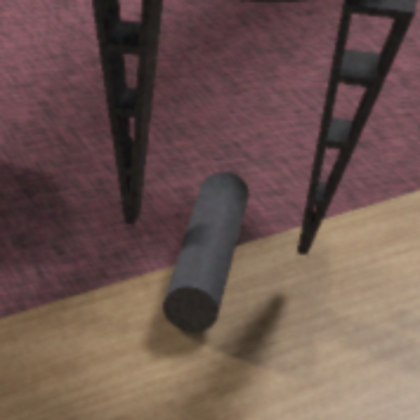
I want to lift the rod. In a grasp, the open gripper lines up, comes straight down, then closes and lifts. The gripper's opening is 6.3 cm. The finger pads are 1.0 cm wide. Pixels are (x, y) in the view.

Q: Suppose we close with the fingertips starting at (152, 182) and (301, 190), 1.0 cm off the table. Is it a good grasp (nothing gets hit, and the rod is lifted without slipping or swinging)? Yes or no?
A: No
